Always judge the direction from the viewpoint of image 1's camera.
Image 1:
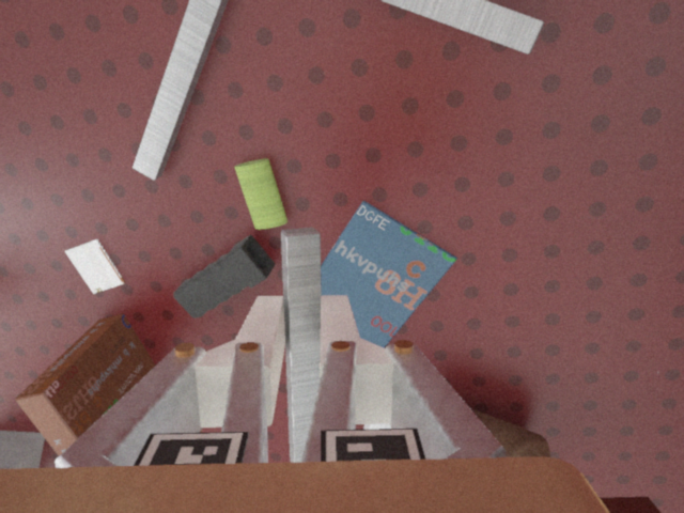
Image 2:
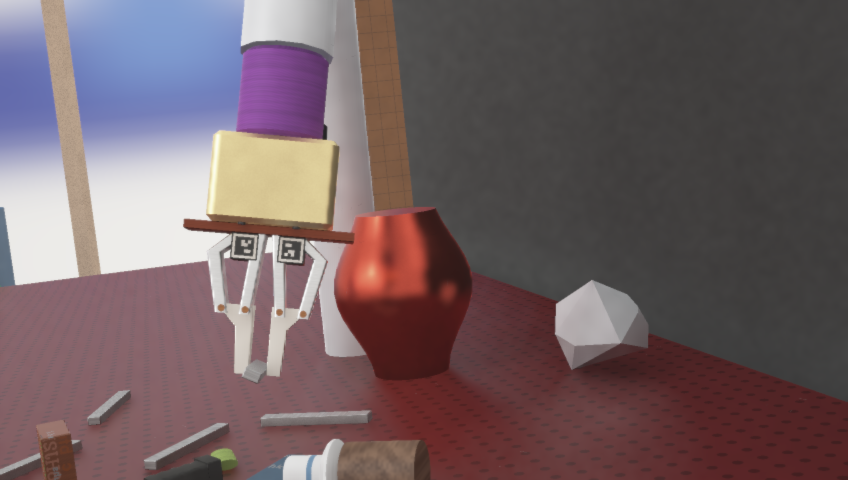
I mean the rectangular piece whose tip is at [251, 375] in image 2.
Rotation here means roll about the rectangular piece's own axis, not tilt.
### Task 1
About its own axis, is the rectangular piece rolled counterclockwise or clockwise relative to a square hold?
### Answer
counterclockwise
